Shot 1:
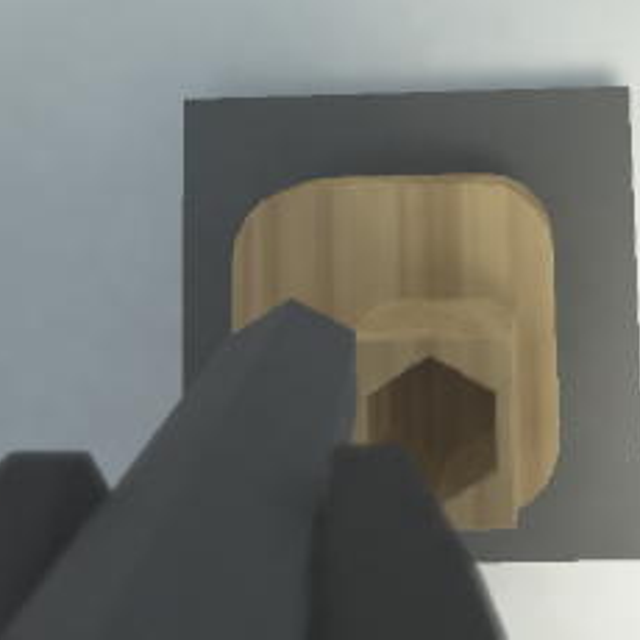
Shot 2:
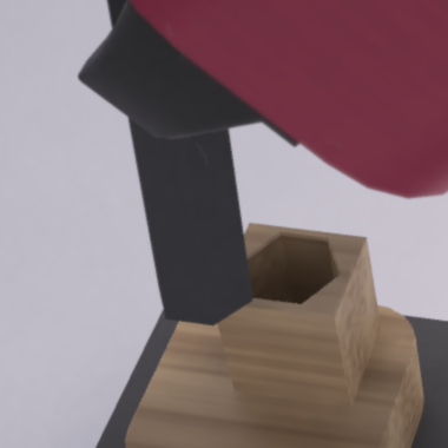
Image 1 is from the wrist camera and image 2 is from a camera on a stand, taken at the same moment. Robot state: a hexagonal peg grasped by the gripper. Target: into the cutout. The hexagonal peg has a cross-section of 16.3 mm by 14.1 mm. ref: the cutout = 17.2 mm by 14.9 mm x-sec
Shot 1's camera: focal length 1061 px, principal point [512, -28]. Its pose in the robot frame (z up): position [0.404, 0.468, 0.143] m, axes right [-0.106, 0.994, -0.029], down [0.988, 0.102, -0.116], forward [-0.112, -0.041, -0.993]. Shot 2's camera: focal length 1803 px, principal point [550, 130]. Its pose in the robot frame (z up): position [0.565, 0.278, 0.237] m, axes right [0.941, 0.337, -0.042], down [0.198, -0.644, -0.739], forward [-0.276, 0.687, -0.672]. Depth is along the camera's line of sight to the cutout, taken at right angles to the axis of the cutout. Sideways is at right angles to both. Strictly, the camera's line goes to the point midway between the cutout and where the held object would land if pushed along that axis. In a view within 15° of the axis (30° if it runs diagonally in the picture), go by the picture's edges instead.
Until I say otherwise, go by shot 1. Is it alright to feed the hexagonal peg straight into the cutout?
No. Swing the hexagonal peg's back end 6 degrees to the left and 4 degrees further from the camera, pivoting on its tip. Move the hexagonal peg 16.9 mm to the right. Then guide it straight in.
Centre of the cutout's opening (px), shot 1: [430, 433]
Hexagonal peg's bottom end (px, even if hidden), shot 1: [292, 370]
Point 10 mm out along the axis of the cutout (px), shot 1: [420, 463]
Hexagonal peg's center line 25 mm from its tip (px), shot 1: [262, 443]
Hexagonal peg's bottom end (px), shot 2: [206, 299]
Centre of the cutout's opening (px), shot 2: [290, 267]
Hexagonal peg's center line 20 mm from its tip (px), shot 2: [190, 202]
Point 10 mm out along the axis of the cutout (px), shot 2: [282, 226]
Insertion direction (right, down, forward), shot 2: [0.04, 0.74, 0.67]
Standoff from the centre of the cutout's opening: 6.1 mm
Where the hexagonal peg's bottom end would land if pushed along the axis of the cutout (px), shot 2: [212, 324]
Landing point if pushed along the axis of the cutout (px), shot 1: [305, 357]
